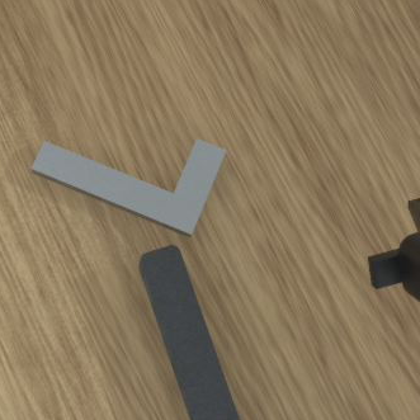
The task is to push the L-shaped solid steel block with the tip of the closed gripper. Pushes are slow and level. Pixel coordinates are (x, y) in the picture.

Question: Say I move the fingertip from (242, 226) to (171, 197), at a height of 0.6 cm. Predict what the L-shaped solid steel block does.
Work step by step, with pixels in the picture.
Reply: In the picture, it goes mostly left.
The center of mass is at (138, 185).
The push's line passes through the center of mass.
Pushing left, through the center of mass, slides it with almost no turn.
Answer: It slides along with almost no turn.
